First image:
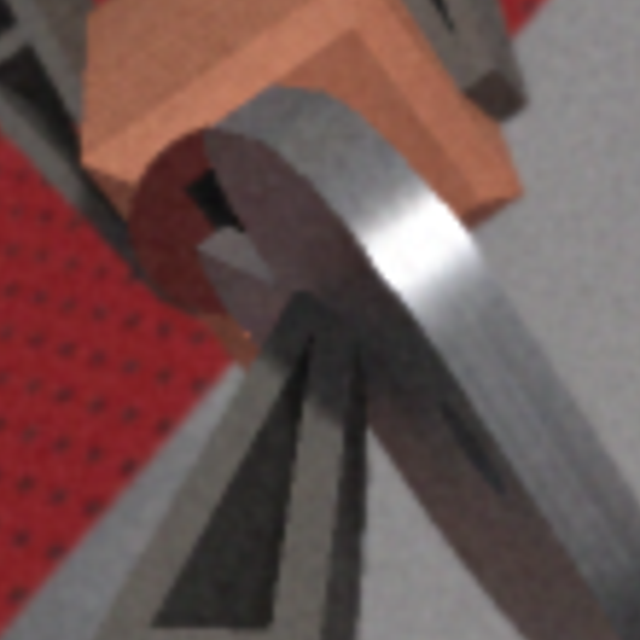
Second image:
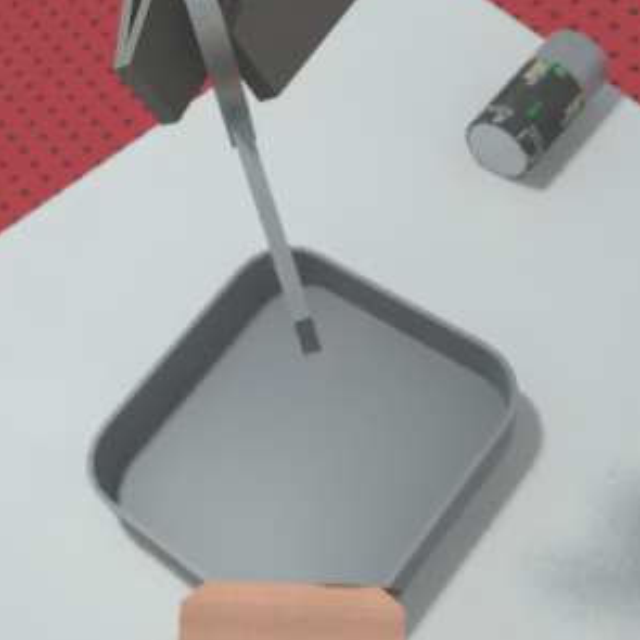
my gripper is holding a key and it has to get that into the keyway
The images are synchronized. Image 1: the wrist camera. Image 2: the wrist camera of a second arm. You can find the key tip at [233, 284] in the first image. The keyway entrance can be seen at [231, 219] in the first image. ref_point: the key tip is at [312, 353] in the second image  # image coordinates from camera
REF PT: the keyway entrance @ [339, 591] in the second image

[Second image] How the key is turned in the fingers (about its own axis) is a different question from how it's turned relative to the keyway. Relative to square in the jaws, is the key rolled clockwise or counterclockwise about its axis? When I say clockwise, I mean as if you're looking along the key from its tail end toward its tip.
Counterclockwise

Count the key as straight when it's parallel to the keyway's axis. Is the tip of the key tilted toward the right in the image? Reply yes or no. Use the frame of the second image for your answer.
yes

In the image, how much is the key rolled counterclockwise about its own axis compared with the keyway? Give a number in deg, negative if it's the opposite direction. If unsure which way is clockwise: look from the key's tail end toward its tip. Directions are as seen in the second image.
-4

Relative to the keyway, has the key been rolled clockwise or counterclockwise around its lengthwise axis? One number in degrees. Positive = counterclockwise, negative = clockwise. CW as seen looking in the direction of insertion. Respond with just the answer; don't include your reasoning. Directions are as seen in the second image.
-4

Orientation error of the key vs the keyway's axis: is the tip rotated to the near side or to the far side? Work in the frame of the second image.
Far side

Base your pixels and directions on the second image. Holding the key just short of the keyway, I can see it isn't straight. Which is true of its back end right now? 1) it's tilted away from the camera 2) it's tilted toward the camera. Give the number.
2

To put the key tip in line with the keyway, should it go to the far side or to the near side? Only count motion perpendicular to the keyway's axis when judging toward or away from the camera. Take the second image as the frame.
Far side

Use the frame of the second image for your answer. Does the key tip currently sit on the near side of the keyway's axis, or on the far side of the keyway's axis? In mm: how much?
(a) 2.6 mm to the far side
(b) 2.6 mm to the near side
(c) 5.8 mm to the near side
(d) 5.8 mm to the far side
c
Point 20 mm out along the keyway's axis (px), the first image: [245, 372]
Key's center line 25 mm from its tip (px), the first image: [354, 346]
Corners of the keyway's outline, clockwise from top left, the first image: [182, 187], [214, 165], [280, 251], [248, 273]
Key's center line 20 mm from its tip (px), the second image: [255, 174]
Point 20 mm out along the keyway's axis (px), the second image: [340, 401]
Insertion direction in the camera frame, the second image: [-0.04, 0.96, -0.29]
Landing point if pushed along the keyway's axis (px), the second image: [308, 584]
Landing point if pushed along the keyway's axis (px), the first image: [218, 117]
